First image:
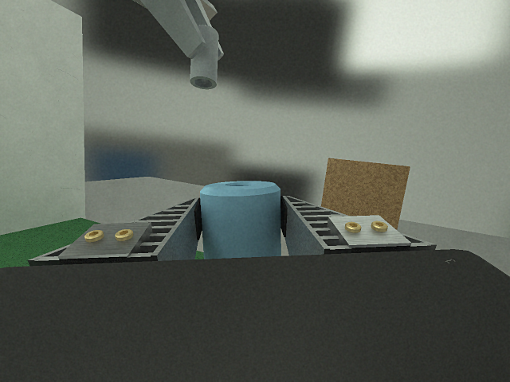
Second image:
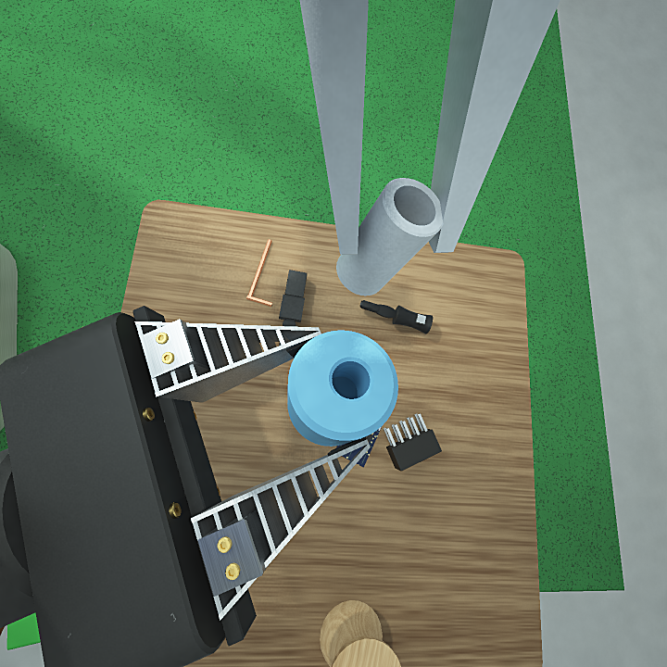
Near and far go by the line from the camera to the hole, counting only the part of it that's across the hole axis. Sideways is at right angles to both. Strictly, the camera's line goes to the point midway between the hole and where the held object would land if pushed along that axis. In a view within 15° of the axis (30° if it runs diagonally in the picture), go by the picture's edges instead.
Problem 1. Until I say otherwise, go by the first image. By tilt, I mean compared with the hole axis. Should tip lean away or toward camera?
away
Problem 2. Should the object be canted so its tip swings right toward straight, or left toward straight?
Right
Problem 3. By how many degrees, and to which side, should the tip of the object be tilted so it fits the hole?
5° to the right
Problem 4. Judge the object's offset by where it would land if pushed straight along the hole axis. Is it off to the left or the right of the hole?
left
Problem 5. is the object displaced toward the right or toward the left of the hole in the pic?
toward the left
